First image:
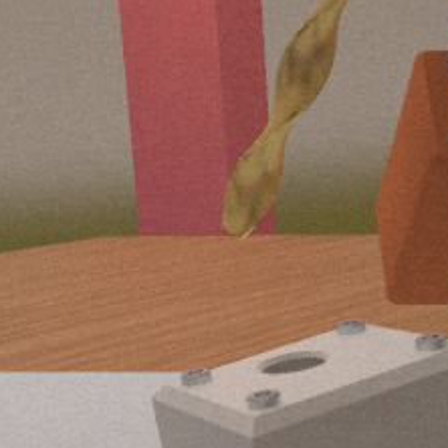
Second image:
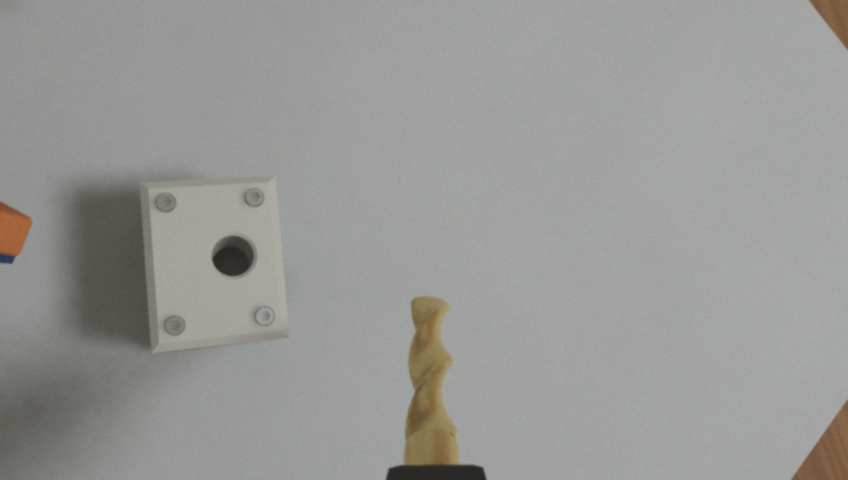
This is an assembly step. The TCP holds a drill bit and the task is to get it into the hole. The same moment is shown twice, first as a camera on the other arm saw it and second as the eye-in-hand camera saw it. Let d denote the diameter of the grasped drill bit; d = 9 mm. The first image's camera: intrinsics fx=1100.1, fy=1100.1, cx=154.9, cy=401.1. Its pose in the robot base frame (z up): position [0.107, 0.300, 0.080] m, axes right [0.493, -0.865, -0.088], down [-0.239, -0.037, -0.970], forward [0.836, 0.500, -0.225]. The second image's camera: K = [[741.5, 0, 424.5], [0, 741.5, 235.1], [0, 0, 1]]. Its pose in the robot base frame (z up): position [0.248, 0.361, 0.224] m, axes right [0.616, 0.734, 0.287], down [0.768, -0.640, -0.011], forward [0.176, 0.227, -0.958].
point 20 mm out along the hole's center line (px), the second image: [235, 245]
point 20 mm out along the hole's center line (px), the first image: [269, 228]
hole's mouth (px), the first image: [293, 362]
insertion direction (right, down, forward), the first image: [0.20, 0.94, 0.27]
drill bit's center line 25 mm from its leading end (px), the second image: [431, 363]

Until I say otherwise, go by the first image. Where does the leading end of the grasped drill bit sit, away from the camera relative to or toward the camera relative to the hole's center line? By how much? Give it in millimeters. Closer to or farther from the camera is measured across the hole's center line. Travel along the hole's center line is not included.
44.5 mm away

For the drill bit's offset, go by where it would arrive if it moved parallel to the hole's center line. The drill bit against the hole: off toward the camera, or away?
away
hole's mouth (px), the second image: [232, 255]
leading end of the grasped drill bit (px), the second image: [430, 304]

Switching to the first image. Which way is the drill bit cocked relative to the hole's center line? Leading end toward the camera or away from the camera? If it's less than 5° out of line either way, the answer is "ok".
ok

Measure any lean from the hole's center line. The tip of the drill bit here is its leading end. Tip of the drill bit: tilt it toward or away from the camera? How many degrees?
Toward, 3°
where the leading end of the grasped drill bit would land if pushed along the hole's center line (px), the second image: [414, 307]
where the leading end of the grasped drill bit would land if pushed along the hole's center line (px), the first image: [247, 307]
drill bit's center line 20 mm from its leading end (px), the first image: [278, 127]
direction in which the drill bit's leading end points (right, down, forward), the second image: [0.00, -0.38, 0.93]
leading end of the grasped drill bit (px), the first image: [233, 230]

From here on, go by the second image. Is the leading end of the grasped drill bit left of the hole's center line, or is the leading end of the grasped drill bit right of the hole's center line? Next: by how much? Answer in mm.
43.5 mm right

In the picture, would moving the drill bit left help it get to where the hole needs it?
Yes
